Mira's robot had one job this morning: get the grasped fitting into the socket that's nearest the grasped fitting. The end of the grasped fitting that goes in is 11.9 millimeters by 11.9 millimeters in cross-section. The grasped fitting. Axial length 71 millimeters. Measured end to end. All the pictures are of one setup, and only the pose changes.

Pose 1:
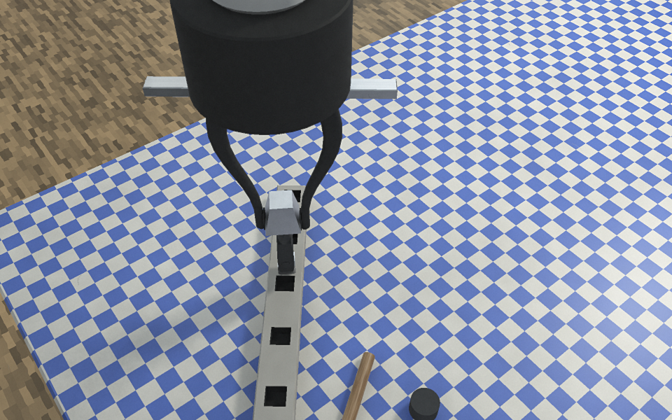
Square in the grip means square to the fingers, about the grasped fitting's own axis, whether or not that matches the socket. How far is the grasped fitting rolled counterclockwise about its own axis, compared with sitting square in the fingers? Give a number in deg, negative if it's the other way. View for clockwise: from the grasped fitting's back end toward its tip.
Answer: 6.1

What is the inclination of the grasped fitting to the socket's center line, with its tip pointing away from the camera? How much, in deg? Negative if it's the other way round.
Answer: 0.0

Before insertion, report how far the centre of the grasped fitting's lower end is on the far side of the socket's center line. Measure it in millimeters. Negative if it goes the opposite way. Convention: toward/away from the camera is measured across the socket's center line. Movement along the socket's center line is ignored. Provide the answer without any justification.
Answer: 10.3

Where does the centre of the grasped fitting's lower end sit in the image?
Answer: [287, 269]

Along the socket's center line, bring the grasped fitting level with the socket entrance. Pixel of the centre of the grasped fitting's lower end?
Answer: [287, 270]

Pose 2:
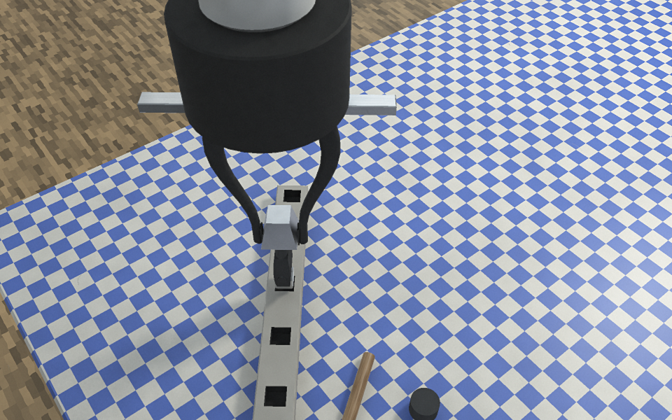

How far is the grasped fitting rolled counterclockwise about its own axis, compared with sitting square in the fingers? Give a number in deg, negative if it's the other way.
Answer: 0.0

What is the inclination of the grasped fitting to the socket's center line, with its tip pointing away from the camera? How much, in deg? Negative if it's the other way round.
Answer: -0.4

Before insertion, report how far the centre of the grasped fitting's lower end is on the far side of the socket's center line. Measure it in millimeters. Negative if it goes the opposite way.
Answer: -0.2

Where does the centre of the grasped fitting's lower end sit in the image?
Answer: [285, 283]

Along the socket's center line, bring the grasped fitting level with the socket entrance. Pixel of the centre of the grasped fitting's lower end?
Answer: [285, 283]

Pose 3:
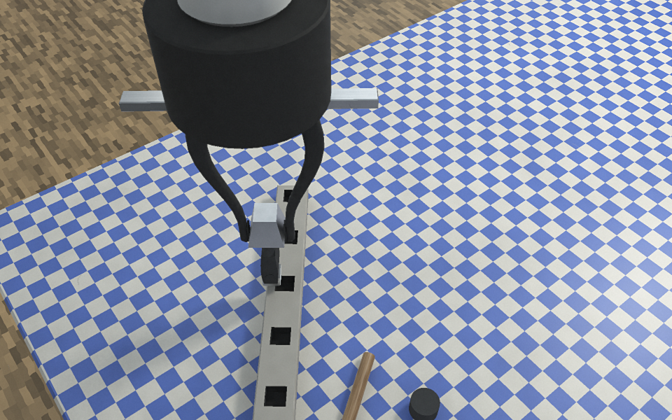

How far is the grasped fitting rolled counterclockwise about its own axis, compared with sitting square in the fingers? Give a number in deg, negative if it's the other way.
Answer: 0.0

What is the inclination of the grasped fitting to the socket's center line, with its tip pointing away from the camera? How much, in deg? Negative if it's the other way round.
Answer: 0.5

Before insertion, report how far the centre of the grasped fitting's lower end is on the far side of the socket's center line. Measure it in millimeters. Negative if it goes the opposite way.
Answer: 2.3

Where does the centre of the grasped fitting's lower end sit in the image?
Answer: [272, 280]

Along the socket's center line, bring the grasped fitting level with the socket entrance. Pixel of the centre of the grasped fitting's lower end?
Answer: [272, 282]

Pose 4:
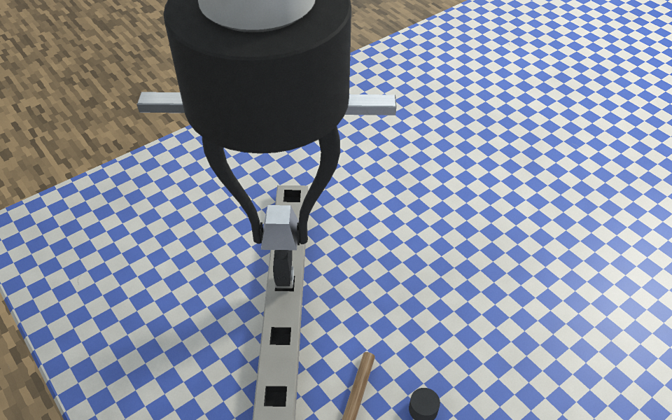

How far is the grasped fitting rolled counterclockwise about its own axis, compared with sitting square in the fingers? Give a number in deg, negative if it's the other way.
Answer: 0.0

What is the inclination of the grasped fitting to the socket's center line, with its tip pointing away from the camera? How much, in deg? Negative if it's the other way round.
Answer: 0.0

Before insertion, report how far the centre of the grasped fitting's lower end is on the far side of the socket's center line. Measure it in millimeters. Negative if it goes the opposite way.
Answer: 0.0

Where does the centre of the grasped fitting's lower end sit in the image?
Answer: [284, 283]

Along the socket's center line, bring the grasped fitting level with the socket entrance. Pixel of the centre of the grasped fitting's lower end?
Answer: [284, 283]

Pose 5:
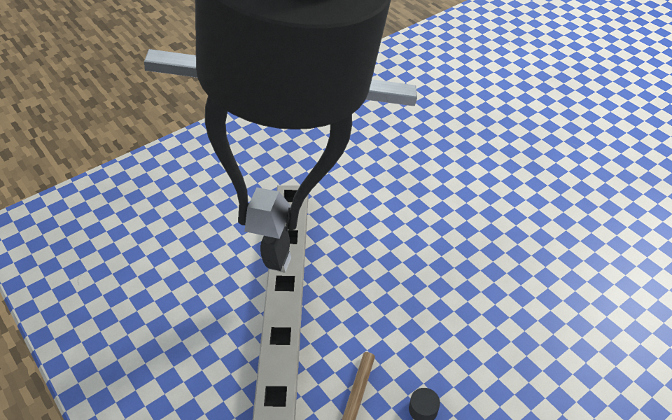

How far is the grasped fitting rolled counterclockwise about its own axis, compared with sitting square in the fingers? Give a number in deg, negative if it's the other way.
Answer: -14.8

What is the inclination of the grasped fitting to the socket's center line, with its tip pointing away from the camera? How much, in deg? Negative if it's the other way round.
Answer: 3.7

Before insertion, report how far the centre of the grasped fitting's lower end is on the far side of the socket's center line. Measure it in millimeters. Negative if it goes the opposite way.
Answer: 0.3

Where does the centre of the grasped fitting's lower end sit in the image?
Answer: [280, 265]

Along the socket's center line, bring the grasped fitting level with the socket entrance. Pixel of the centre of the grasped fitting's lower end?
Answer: [282, 283]
